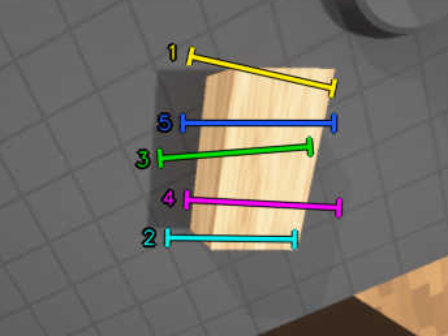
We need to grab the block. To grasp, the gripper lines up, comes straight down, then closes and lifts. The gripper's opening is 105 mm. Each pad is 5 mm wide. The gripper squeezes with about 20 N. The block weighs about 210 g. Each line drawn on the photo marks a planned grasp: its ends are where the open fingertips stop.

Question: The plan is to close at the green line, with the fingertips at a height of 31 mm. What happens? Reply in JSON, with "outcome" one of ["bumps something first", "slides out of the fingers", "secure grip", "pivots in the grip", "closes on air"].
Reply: {"outcome": "secure grip"}
